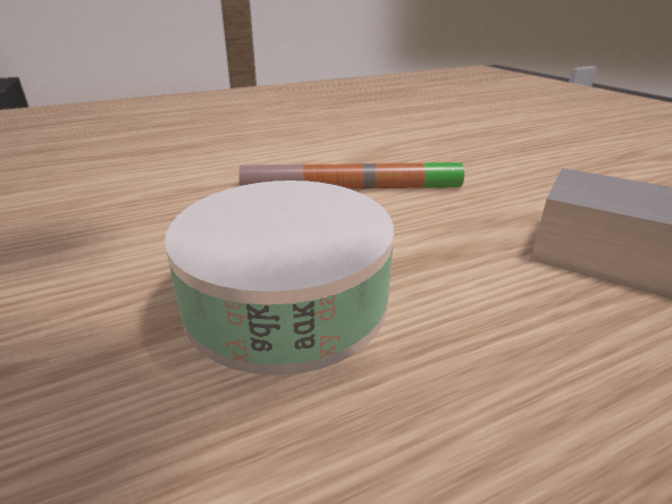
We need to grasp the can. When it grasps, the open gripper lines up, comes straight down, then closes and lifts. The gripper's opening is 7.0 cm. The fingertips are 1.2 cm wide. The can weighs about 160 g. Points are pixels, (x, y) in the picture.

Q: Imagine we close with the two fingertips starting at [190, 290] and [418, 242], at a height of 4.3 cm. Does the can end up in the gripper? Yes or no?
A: No
